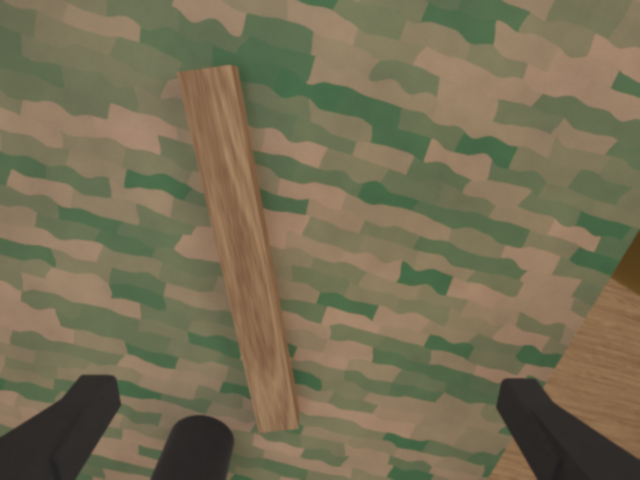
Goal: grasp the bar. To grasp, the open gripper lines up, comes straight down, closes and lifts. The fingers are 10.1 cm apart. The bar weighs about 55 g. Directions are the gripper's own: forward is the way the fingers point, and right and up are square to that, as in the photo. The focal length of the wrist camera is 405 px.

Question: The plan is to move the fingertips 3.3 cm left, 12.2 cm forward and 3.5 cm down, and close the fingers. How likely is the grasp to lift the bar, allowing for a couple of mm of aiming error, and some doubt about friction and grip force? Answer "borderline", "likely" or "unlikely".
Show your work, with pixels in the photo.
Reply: Open fingertips: (166, 292) and (341, 294)
Their height above the table: 0.9 cm
Way in: clear.
The fingers overlap it by 0.8 cm from their tips.
Width at the pads: 2.6 cm
Once gripped, the pads press on it about 10° from head-on.
Weight: about 55 g
Center of mass: (249, 273), 1.3 cm horizontally from the middle of where it's gripped
The pads can hold that.
Answer: likely

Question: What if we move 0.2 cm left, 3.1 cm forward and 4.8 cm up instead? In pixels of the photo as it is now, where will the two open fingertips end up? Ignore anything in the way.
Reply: (135, 184) and (474, 190)

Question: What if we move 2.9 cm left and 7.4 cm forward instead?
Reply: (129, 272) and (361, 275)
